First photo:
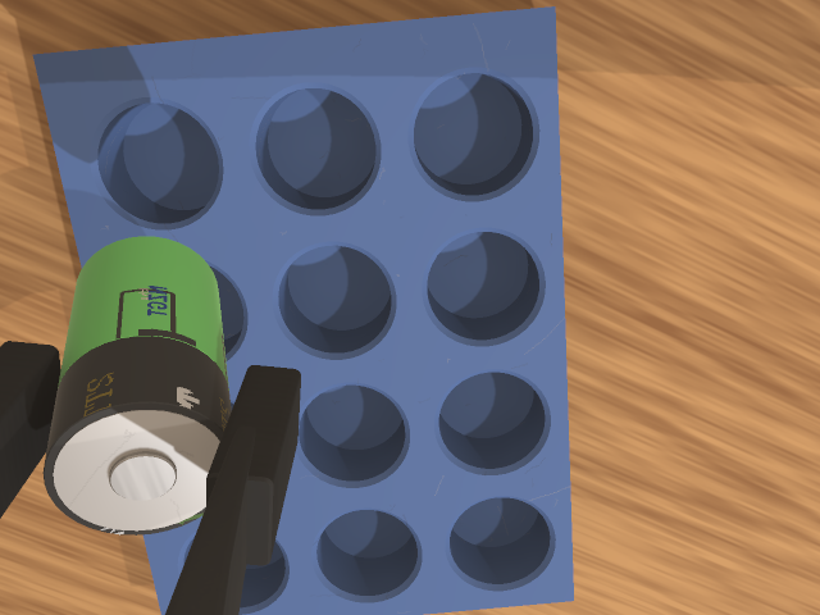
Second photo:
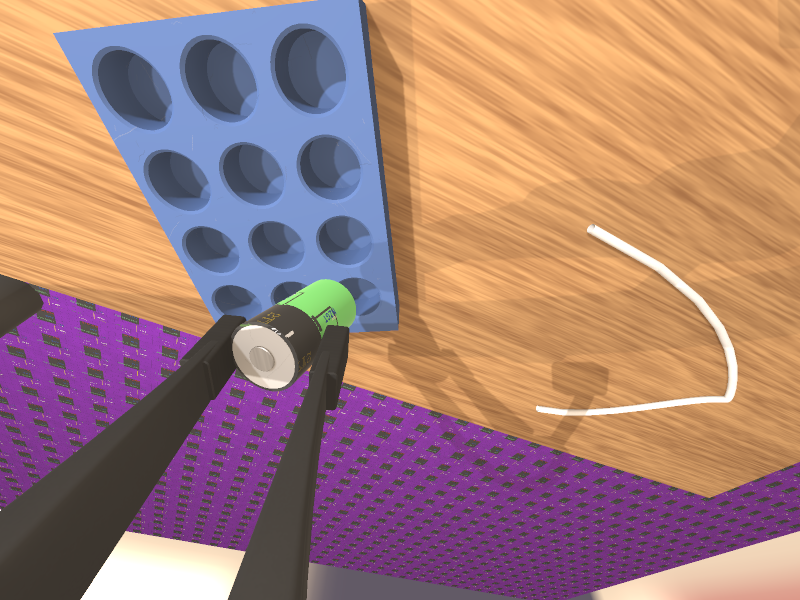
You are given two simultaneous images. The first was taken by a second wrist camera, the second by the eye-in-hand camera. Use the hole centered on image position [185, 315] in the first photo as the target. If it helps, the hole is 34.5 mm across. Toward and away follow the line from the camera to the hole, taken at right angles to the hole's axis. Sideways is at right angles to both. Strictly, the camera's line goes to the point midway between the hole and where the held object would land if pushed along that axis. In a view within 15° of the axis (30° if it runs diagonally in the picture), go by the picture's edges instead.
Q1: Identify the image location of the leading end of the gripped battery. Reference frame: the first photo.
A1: (149, 295)
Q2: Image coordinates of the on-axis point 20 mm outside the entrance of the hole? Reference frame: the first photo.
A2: (166, 338)
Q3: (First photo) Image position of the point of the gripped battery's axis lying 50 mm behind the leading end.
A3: (144, 432)
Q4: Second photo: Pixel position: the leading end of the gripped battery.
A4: (330, 306)
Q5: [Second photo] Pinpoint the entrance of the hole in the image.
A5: (345, 243)
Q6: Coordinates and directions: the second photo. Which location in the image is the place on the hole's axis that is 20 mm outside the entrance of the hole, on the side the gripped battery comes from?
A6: (339, 258)
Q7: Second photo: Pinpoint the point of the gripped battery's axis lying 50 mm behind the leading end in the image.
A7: (278, 345)
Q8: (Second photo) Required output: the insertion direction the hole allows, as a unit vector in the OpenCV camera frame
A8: [0.03, -0.60, 0.80]
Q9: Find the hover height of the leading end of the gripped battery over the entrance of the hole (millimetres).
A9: 42.0 mm
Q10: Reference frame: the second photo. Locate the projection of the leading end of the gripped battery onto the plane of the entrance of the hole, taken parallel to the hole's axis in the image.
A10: (342, 268)
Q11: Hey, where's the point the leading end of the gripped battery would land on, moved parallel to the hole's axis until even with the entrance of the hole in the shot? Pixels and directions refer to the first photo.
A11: (192, 254)
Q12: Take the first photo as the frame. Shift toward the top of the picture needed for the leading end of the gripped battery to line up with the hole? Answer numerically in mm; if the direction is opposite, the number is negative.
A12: -19.2
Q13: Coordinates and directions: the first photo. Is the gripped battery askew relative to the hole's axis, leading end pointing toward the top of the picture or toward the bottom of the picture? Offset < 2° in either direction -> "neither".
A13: up
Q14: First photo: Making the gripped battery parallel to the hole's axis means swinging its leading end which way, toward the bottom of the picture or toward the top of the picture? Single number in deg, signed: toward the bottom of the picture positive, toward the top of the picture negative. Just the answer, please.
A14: 16
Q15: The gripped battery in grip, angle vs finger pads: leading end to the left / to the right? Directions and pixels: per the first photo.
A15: left
